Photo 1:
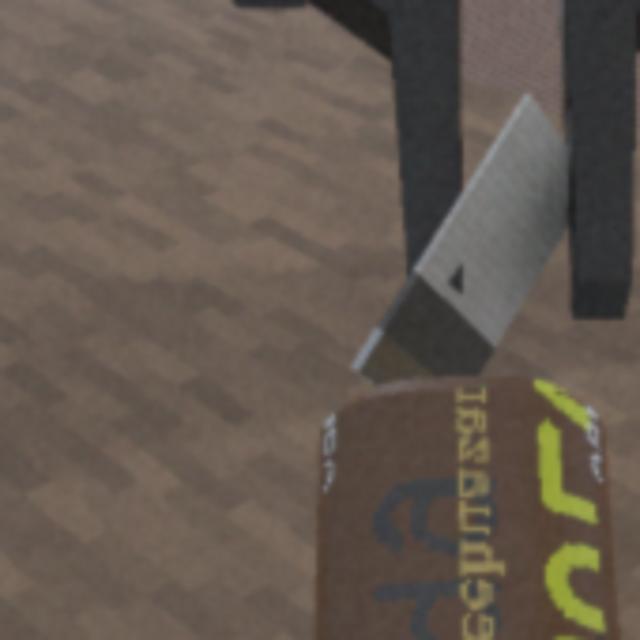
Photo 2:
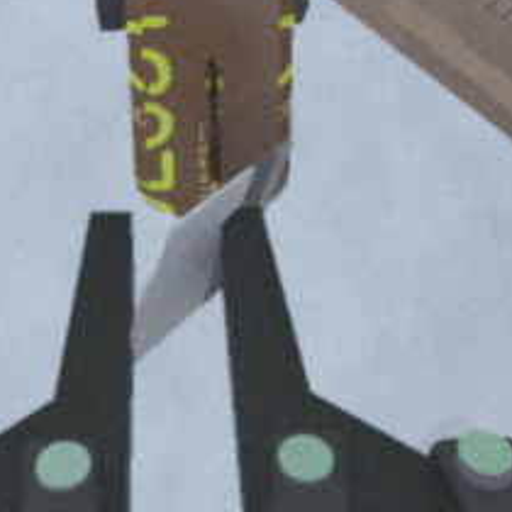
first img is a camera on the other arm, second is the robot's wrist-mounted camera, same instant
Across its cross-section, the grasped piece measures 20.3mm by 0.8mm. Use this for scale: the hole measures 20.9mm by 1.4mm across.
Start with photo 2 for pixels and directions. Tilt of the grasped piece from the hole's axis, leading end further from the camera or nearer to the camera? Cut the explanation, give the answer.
Further
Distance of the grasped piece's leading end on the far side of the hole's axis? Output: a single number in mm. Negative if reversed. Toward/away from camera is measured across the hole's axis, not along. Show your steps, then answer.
Photo 2: leading end at (264, 205), hole at (214, 123)
Photo 1: leading end at (398, 404), hole at (460, 509)
Let g be the gap along the axis, d the offset away from photo 2's camera, and s the offset to the right in photo 2
s ≈ 5.1 mm
In photo 2 it looks 10.5 mm out along the axis: 0.66 g + 0.75 d - 0.02 s = 10.5
In photo 1 it looks 9.5 mm out along the axis: 0.92 g - 0.39 d + 0.04 s = 9.5
Solving: g = 11.7 mm, d = 3.8 mm
Answer: 3.8
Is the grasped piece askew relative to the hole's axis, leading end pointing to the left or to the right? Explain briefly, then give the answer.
Leading end at (264, 205)
20 mm back along its center line: (181, 273)
If it were straight, that would be at (284, 342)
The difference has a component of 93.1 px to the left
At about 8.99 px/mm, that's 93.1 / 8.99 = 10.4 mm
Its back end leans asin(10.4 / 20) = 31° that way, so its leading end points to the right
Answer: Right
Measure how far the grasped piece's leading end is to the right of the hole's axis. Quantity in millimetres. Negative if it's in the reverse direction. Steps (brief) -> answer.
Leading end at (264, 205), hole at (214, 123)
Gap along the axis ≈ 11.8 mm
Pushed straight in, it lands at (254, 141)
Its miss has a component of 37.7 px to the right
Scale that way ≈ 7.38 px/mm
Offset = 37.7 / 7.38 = 5.1 mm
Answer: 5.1
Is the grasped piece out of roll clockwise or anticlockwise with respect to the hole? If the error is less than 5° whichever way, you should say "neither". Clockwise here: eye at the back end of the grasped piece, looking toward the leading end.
Clockwise
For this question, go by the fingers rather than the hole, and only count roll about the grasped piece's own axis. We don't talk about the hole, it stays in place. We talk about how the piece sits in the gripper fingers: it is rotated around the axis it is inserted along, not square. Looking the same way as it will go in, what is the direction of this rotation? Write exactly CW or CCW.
CW
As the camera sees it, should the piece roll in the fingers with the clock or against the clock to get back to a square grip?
against the clock
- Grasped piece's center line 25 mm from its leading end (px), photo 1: (540, 176)
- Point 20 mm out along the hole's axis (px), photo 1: (455, 305)
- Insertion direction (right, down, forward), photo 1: [0.02, 0.81, -0.59]
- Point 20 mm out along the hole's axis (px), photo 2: (226, 239)
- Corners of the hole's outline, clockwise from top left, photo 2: (208, 61), (219, 60), (220, 182), (210, 183)
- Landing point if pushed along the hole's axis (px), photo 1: (398, 526)
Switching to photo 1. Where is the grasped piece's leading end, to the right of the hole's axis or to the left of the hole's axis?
Left
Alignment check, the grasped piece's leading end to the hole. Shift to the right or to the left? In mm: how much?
Right, 5.4 mm
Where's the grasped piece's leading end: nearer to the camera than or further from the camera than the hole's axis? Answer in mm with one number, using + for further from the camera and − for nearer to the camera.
3.4
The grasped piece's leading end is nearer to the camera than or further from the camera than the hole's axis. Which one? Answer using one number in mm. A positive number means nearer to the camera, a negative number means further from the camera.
-3.4
